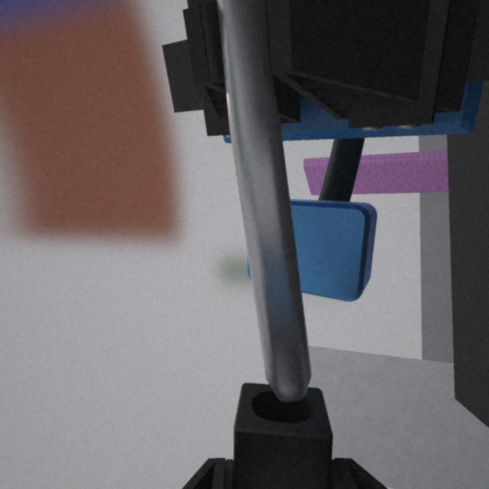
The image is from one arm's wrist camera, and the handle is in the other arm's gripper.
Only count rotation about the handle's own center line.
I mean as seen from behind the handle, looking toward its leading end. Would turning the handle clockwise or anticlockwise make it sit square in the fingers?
Clockwise
